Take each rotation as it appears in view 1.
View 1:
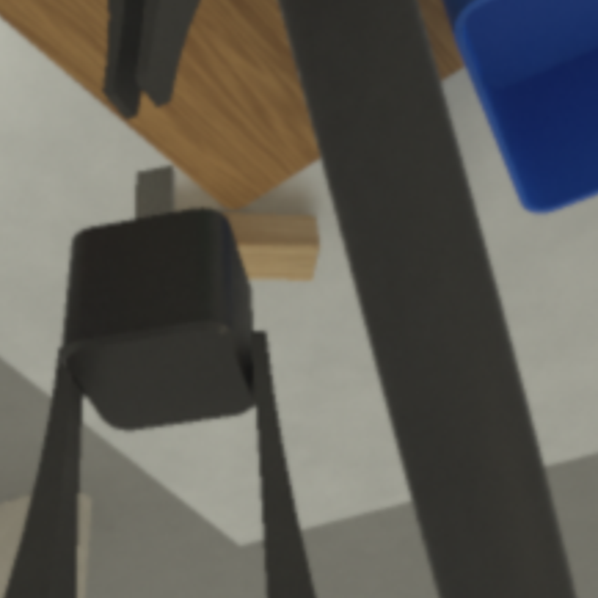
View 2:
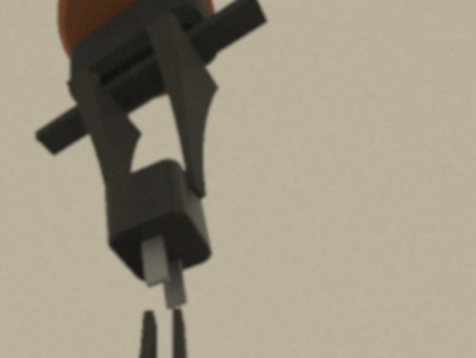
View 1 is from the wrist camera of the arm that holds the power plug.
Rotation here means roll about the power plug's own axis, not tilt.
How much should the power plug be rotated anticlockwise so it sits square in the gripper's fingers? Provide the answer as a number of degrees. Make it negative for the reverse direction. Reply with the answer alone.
-8.3
